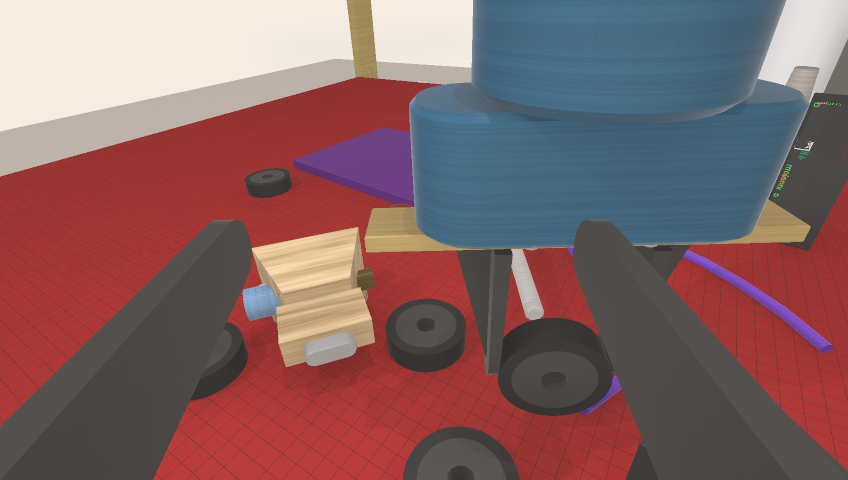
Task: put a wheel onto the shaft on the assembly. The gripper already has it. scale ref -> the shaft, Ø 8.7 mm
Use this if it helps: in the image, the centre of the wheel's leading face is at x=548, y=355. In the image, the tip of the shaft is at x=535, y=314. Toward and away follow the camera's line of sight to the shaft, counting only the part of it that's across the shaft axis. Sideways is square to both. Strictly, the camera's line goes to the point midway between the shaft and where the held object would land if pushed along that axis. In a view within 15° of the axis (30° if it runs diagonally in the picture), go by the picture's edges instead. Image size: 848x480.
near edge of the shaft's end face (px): x=533, y=309
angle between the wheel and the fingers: 90.1°

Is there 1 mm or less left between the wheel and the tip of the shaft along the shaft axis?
no
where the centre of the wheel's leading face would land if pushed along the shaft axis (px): x=535, y=314

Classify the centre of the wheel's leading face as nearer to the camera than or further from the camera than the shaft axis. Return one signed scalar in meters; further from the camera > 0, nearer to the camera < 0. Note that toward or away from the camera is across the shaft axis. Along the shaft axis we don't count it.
-0.0004

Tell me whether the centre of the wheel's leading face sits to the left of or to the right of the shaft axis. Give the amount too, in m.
0.0004 m right

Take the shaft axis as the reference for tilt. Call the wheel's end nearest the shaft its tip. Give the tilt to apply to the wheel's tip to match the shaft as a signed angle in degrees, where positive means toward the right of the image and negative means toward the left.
-4.9°

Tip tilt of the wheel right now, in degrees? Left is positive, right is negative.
-4.9°
